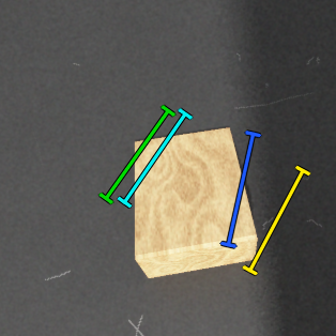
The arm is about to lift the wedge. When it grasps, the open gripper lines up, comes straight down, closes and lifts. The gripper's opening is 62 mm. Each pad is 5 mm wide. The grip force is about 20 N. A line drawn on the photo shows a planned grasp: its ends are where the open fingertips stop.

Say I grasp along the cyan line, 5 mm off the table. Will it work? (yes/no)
no
